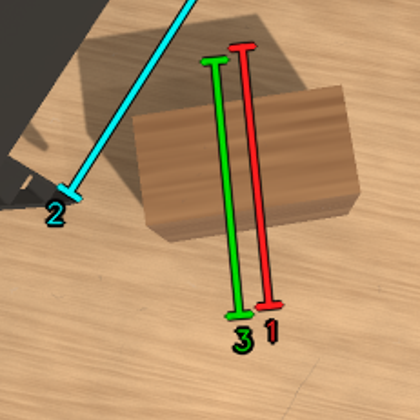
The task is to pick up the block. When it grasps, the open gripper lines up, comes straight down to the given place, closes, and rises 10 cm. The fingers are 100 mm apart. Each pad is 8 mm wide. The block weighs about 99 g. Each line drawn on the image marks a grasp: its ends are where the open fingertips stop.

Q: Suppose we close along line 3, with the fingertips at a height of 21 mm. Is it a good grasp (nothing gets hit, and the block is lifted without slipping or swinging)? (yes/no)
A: yes
